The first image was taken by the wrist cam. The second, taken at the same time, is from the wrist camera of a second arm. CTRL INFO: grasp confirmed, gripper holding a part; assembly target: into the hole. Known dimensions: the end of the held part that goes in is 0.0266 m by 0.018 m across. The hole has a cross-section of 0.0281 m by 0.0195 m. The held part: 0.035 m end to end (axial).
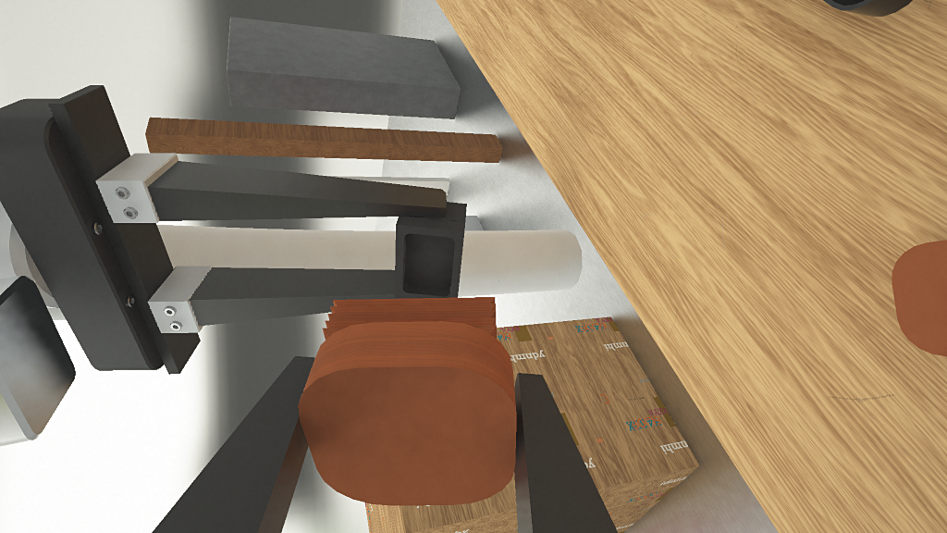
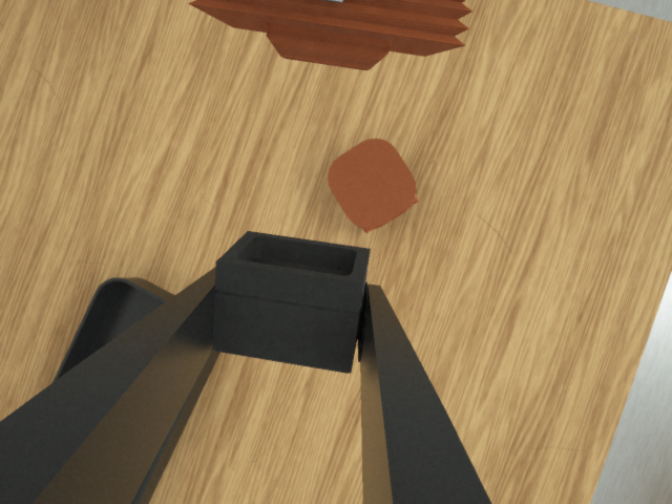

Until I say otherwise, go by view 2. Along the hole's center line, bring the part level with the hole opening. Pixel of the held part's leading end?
x=307, y=251

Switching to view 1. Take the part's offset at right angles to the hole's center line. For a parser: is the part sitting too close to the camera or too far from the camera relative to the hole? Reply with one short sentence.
It is too far from the camera.

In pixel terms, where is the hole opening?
x=428, y=266

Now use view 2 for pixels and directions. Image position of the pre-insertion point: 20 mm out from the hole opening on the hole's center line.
x=306, y=176

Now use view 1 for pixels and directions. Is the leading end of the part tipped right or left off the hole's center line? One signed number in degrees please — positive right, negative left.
-1

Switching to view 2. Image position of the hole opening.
x=299, y=254

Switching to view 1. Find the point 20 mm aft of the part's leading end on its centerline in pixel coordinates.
x=417, y=398

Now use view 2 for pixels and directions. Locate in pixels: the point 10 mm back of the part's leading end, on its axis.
x=331, y=17

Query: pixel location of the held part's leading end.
x=325, y=63

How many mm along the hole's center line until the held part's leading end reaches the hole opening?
46.0 mm

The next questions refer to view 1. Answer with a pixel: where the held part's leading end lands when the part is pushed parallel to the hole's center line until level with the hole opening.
x=436, y=269

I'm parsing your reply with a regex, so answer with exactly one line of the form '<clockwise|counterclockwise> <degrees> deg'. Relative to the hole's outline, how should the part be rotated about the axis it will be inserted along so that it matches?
clockwise 7 deg

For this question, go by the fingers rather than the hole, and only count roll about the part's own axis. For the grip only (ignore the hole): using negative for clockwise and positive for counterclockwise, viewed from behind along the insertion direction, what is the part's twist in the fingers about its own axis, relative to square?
7°

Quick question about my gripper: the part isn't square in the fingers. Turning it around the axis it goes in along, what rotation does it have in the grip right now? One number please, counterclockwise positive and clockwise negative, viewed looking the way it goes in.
7°

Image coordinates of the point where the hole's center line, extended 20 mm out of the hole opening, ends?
x=422, y=296

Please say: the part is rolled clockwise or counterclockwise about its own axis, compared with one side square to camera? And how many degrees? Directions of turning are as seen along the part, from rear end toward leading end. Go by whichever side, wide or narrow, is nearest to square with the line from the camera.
counterclockwise, 10°

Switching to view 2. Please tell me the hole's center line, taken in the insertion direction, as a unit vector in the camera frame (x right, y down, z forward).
[-0.11, 0.94, 0.31]

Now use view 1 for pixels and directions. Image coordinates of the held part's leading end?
x=423, y=349

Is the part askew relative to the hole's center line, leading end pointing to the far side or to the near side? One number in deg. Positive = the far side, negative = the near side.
-1

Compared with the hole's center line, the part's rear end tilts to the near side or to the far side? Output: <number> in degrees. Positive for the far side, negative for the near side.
1

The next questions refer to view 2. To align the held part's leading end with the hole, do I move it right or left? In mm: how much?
left, 1.8 mm

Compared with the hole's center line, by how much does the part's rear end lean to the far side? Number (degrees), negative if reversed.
1

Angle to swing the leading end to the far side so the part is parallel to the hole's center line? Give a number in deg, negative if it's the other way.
1

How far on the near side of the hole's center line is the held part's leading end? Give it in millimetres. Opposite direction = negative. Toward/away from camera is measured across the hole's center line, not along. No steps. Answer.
-3.1
